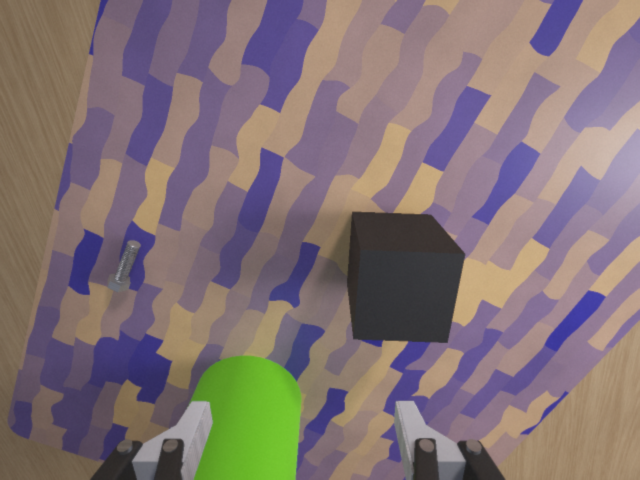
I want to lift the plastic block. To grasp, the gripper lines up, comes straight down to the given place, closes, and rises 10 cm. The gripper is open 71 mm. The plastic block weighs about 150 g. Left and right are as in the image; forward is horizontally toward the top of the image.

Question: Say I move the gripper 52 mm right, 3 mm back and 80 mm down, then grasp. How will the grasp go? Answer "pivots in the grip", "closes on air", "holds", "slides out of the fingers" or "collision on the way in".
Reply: holds
